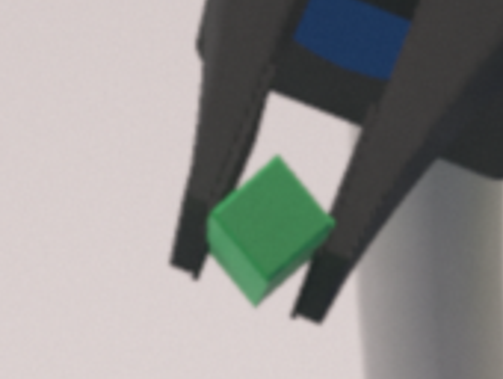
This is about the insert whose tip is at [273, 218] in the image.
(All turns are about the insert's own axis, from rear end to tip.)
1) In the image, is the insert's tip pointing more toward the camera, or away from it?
Toward

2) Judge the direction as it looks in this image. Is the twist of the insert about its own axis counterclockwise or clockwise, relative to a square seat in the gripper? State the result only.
Clockwise

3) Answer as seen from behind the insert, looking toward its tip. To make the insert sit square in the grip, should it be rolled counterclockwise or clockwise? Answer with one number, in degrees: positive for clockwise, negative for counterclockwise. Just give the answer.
28

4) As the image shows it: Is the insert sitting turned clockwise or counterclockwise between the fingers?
Clockwise
